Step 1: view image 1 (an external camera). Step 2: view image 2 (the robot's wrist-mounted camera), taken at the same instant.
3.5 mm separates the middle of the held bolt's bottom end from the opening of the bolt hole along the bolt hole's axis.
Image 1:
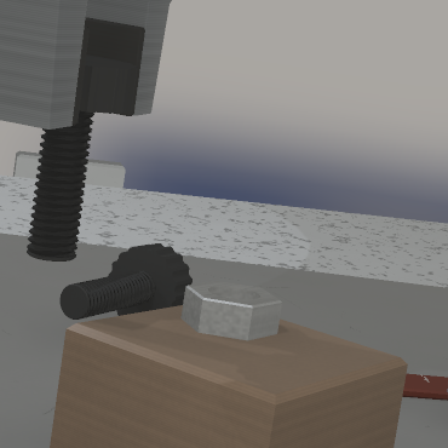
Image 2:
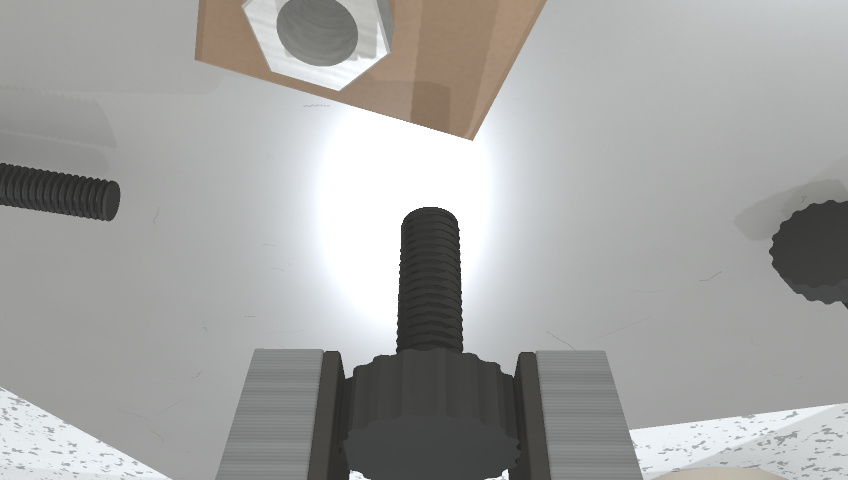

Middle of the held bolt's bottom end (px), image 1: [51, 255]
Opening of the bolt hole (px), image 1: [234, 292]
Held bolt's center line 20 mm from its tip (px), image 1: [63, 157]
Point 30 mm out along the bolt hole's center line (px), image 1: [255, 150]
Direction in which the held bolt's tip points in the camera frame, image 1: [-0.16, 0.98, 0.13]
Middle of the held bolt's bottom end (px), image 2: [430, 224]
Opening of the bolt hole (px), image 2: [317, 31]
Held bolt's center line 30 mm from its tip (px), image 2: [429, 385]
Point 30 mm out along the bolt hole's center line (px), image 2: [274, 192]
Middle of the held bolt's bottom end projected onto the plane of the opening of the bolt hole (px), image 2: [430, 209]
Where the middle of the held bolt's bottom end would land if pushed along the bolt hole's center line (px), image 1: [48, 272]
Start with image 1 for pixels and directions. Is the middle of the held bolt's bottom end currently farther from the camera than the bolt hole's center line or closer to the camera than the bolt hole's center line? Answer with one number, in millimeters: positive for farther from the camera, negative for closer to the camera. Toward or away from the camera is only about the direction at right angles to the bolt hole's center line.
-1.7
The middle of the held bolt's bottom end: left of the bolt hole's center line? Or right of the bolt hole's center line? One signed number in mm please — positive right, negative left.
-37.4
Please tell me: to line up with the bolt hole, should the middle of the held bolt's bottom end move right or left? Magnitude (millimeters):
Right, 37.4 mm
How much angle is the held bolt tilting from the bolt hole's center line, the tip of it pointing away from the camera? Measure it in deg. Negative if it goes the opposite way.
1.7
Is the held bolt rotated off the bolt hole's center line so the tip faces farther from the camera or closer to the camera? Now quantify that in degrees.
Farther, 1.7°
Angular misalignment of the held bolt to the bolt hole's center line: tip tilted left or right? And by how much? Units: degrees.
Right, 0.4°
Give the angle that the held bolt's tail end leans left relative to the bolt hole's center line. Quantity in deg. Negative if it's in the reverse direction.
0.4
